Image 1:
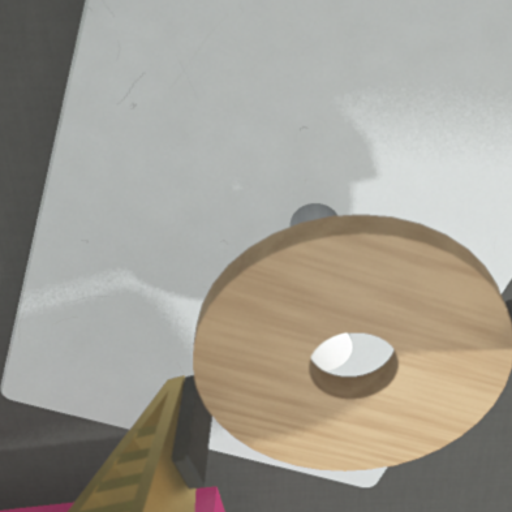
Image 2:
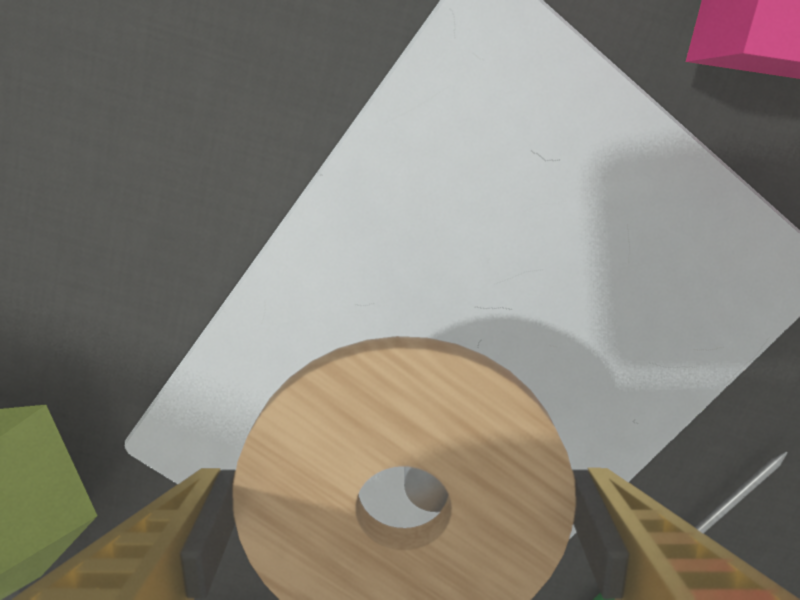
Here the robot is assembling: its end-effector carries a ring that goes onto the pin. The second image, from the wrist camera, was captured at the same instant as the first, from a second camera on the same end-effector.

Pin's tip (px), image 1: (320, 347)
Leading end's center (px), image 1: (351, 344)
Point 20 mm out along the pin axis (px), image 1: (324, 447)
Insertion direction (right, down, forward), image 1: [-0.02, -0.60, 0.80]
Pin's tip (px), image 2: (436, 484)
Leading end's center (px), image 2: (403, 488)
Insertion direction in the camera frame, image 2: [0.01, -0.31, 0.95]
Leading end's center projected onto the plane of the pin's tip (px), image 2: (403, 484)
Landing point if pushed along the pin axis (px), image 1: (350, 340)
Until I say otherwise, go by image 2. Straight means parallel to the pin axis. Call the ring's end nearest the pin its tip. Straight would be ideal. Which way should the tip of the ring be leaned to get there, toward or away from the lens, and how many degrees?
Toward the lens, 2°
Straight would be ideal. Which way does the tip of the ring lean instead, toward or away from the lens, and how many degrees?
Away from the lens, 2°
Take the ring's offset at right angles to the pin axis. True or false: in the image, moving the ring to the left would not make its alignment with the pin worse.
False
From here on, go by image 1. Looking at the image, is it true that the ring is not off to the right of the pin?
No
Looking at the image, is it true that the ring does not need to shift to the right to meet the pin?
Yes
